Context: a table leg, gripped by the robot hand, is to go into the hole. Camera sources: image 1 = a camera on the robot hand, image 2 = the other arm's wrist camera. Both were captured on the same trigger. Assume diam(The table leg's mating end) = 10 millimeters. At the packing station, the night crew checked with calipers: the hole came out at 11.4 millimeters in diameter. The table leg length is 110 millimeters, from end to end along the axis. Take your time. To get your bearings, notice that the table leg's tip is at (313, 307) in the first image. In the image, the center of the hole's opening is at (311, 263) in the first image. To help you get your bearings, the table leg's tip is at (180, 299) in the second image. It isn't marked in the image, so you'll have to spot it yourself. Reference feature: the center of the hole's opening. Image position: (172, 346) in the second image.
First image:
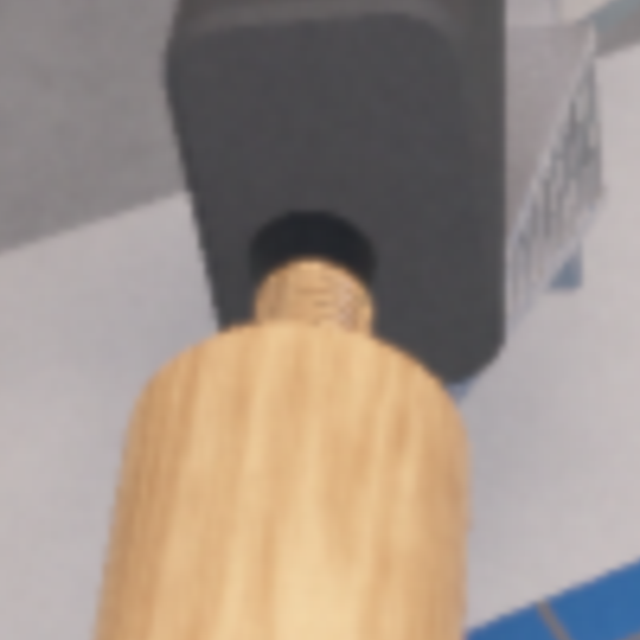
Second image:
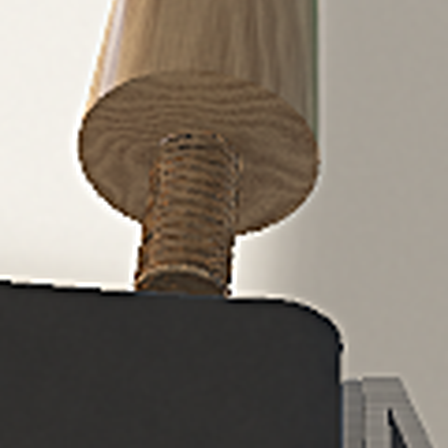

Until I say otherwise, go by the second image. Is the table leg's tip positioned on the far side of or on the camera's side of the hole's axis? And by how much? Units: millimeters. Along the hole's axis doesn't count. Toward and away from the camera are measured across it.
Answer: far side, 0.6 mm

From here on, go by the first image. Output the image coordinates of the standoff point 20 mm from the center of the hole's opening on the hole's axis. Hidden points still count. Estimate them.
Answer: (294, 411)

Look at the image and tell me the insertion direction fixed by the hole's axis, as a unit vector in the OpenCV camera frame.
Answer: [0.03, -0.61, 0.79]

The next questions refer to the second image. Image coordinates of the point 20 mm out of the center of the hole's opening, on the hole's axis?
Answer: (192, 196)

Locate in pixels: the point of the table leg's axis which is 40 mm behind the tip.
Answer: (211, 43)

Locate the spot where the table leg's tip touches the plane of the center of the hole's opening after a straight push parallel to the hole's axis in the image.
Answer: (173, 349)

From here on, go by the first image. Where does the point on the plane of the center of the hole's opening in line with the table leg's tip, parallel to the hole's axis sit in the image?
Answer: (318, 263)
